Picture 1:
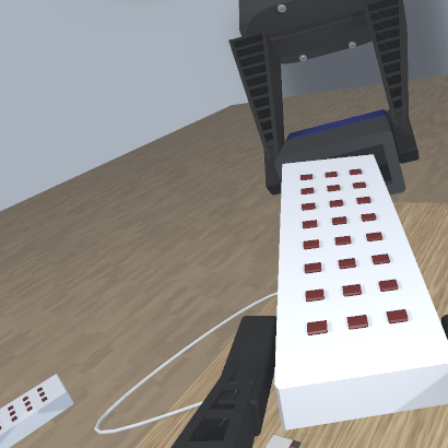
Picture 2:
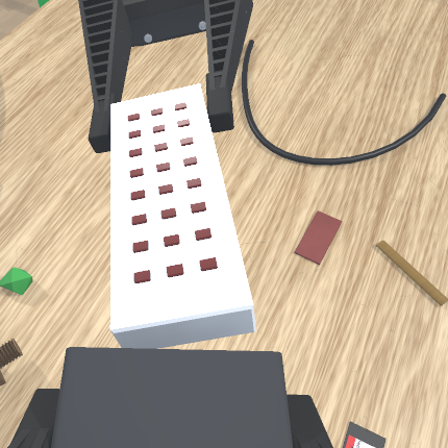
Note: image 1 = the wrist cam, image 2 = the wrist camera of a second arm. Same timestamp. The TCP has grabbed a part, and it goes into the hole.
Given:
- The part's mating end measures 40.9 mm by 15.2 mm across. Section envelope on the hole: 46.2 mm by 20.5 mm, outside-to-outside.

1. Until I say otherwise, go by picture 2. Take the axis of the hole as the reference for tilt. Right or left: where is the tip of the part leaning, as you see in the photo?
right
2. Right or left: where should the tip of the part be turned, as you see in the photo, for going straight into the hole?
left
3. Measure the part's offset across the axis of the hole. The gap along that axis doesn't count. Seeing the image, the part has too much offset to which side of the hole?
The right
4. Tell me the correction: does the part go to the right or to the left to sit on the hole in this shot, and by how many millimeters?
To the left, 4 millimeters
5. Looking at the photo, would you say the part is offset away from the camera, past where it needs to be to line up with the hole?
No
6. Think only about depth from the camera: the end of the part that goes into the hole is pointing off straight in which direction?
Toward the camera
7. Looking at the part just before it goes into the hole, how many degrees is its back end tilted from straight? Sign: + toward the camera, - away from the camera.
-7.3°
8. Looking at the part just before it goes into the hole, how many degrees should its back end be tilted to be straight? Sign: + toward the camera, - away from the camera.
+7.3°
